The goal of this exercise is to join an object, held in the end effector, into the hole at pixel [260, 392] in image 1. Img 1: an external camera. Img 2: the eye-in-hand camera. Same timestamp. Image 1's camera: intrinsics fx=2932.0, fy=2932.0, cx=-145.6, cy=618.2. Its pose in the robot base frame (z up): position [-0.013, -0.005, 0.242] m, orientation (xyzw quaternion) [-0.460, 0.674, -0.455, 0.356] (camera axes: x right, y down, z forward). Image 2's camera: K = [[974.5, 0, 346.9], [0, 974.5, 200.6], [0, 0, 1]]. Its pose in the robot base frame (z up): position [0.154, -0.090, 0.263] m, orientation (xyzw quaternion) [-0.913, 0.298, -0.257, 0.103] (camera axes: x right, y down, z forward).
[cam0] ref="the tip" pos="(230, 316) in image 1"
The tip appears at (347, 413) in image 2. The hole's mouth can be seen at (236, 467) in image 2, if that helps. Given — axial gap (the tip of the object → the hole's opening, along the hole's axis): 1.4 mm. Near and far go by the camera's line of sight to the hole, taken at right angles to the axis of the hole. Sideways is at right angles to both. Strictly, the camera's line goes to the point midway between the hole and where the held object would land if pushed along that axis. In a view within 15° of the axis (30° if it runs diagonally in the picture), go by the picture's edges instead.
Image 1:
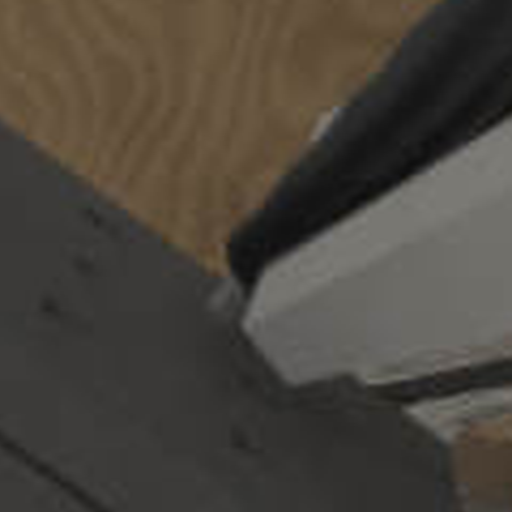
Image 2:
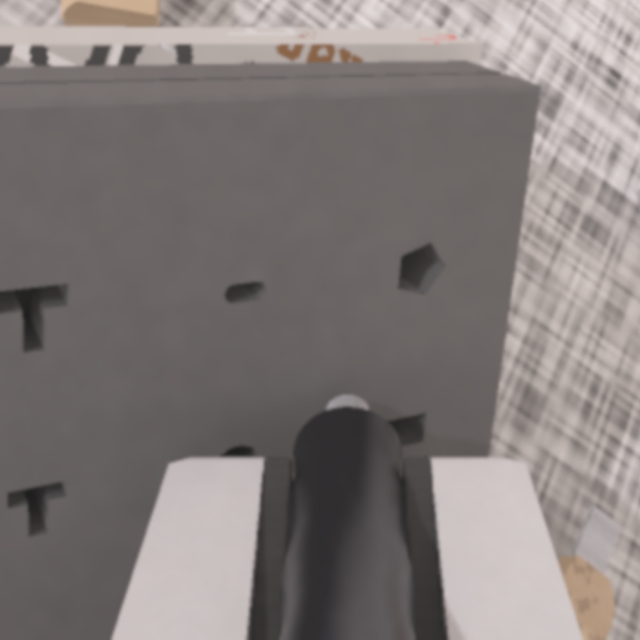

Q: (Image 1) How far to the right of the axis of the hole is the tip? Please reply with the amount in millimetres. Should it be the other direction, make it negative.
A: -5.4
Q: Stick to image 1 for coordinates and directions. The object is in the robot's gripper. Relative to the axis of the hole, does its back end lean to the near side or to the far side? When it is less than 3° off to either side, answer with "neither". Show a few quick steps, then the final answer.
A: If it were straight, the object would be seen about 78° from end-on
It's seen about 51° from end-on
Its back end leans 78 - 51 = 27° to the near side, so its tip points to the far side
=> near side
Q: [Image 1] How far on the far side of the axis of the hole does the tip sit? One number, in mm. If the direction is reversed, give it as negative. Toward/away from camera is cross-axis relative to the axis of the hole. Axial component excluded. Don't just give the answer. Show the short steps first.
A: Image 1: tip at (230, 316), hole at (260, 392)
Image 2: tip at (347, 413), hole at (236, 467)
Let g be the gap along the axis, d the offset away from image 1's camera, and s the offset to the right in image 1
s ≈ -5.4 mm
In image 1 it looks 3.3 mm out along the axis: 0.98 g + 0.22 d = 3.3
In image 2 it looks 10.1 mm across the axis (right is positive): 0.78 d - 0.62 s = 10.1
Solving: g = 1.4 mm, d = 8.7 mm
=> 8.7
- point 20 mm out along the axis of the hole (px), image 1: (428, 179)
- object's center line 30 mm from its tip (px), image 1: (457, 65)
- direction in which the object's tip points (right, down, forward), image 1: [-0.44, 0.51, 0.74]
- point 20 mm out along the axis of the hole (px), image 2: (346, 629)
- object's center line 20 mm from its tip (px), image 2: (347, 570)
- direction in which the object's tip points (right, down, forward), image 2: [0.00, -0.31, 0.95]
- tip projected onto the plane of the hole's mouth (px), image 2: (339, 405)
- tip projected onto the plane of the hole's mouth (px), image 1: (219, 330)
